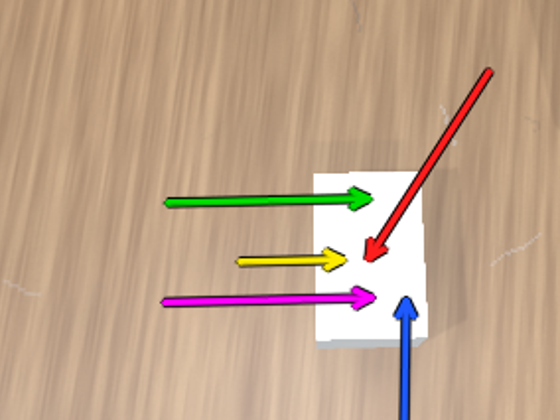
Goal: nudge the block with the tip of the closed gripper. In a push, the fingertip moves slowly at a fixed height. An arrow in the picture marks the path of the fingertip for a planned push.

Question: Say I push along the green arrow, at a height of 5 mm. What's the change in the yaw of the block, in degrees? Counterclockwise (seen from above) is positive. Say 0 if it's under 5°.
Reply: -44
